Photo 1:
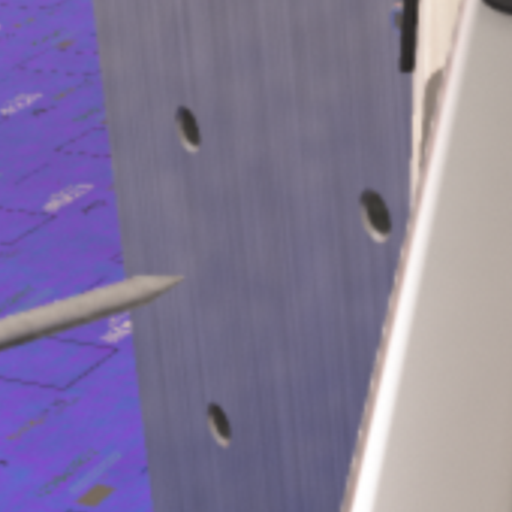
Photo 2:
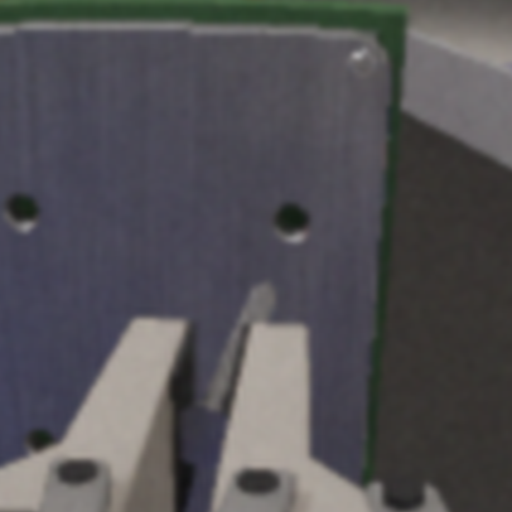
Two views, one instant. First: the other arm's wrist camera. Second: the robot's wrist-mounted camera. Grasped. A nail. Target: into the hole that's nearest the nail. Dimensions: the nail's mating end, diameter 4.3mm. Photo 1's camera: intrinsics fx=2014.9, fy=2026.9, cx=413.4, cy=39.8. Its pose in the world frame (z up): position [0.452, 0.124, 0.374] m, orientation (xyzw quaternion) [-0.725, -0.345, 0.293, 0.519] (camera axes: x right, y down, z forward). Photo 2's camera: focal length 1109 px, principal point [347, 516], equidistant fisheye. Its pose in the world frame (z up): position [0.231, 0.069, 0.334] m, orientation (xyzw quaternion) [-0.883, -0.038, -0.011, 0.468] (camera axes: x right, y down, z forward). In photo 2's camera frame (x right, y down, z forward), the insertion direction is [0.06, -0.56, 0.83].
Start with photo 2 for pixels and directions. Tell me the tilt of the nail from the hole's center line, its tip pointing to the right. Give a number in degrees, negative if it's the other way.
2
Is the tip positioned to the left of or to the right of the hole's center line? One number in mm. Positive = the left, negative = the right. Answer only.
0.4
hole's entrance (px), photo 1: [374, 215]
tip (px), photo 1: [182, 278]
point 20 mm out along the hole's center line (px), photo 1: [264, 252]
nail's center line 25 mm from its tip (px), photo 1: [21, 328]
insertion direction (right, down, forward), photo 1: [0.80, -0.22, 0.55]
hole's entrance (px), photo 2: [291, 221]
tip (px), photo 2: [269, 282]
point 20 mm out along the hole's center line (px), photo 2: [280, 256]
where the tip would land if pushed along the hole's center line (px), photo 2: [289, 221]
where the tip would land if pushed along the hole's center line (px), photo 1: [373, 214]
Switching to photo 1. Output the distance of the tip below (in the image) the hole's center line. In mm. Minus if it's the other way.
-0.3
